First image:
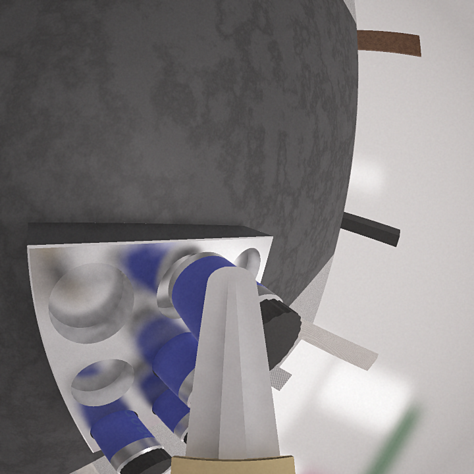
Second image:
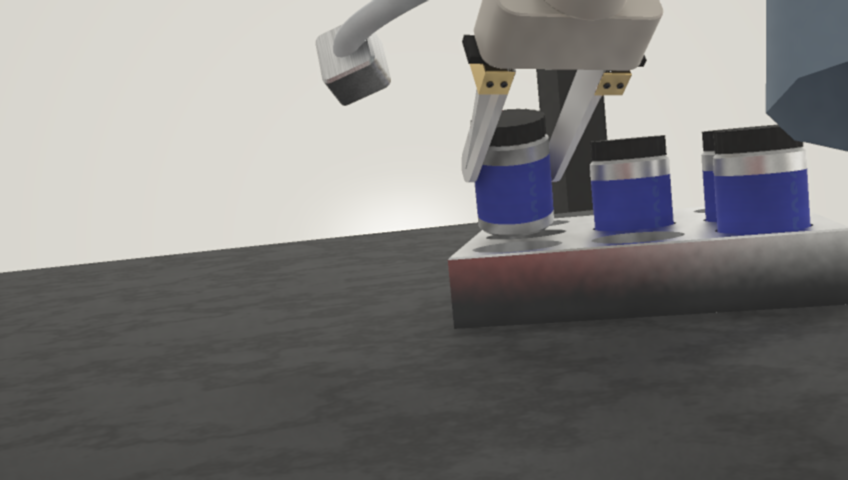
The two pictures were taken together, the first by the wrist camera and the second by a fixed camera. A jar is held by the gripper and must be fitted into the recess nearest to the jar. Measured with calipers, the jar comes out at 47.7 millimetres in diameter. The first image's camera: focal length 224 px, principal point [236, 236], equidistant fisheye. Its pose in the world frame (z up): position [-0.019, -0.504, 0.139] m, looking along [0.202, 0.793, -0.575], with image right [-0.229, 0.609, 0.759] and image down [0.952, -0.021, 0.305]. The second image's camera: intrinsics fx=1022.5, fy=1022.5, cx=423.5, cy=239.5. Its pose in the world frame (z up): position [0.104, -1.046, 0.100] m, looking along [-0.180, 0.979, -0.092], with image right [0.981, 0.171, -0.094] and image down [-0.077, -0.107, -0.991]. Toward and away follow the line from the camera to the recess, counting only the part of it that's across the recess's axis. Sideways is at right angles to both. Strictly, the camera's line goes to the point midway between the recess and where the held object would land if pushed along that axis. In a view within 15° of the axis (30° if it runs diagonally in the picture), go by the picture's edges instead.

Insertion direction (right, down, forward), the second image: [0.09, 0.99, 0.09]
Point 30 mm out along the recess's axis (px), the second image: [521, 186]
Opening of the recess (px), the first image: [187, 287]
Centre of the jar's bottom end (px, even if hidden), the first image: [200, 283]
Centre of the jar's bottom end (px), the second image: [516, 224]
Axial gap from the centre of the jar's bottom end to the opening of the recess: 6.3 mm
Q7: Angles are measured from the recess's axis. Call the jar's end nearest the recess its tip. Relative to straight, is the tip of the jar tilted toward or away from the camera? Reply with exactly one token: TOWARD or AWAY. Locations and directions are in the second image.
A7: AWAY
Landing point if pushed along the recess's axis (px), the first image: [194, 279]
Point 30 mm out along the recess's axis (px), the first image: [218, 309]
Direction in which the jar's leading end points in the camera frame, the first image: [-0.58, -0.33, 0.75]
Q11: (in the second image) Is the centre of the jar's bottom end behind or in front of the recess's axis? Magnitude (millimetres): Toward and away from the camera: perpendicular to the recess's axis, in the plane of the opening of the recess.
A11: 5.3 mm behind
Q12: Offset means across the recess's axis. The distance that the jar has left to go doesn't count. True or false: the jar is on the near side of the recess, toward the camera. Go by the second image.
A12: False
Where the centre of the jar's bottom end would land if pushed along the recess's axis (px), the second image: [517, 234]
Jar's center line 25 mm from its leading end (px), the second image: [513, 186]
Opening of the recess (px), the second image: [525, 234]
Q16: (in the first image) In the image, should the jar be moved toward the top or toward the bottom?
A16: Bottom
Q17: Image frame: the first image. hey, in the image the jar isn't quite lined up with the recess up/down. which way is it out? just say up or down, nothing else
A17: up
